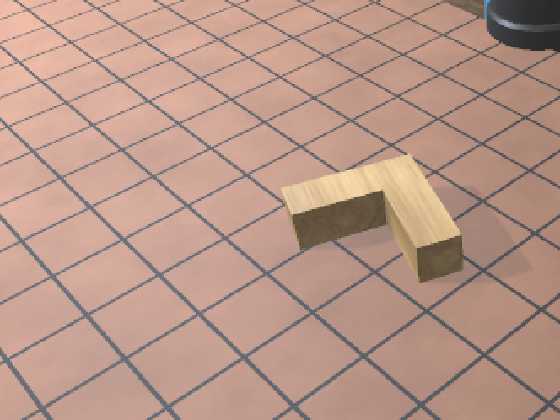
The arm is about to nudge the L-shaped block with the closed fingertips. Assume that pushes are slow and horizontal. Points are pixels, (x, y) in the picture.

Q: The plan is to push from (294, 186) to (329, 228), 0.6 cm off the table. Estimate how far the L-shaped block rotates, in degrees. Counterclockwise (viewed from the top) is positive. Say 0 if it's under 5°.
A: 25
